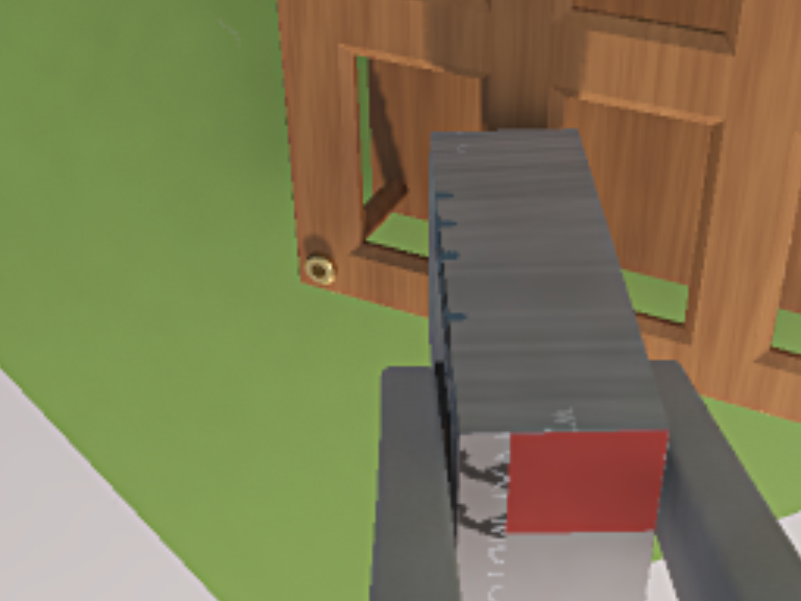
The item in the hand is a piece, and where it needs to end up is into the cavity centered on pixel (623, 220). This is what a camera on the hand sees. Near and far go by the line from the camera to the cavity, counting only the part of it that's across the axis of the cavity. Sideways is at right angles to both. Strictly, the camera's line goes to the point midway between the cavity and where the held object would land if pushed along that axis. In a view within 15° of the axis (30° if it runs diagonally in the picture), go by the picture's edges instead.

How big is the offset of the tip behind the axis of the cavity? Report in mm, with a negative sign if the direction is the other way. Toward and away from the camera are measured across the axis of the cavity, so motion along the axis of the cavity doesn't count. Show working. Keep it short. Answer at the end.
Tip at (499, 235), cavity at (623, 220)
Gap along the axis ≈ 11.0 mm
Pushed straight in, it lands at (527, 201)
Its miss has a component of 41.4 px away from the viewer
Scale that way ≈ 5.28 px/mm
Offset = 41.4 / 5.28 = 7.8 mm
Final answer: 7.8

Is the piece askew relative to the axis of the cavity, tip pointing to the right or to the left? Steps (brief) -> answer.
Tip at (499, 235)
50 mm back along its center line: (535, 446)
If it were straight, that would be at (339, 431)
The difference has a component of 164.2 px to the right
At about 8.14 px/mm, that's 164.2 / 8.14 = 20.2 mm
Its rear end leans asin(20.2 / 50) = 24° that way, so its tip points to the left
Final answer: left

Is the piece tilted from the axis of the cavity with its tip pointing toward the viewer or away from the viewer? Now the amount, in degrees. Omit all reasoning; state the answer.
16 deg away

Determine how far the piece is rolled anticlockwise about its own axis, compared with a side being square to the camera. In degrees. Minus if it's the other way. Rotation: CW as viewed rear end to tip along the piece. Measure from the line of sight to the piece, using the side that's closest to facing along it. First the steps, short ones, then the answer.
Across its tip, its midline runs from (428, 236) to (569, 233)
Square to the camera, that would run from (430, 247) to (569, 222)
So it's rolled about 10° clockwise
Final answer: -10

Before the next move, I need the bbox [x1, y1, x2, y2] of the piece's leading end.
[428, 128, 577, 331]

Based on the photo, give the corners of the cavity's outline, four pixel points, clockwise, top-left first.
(561, 99), (709, 129), (680, 332), (549, 297)

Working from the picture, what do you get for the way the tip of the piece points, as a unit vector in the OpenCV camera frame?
[0.00, -0.58, 0.81]

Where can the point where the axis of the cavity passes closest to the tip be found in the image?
(597, 256)
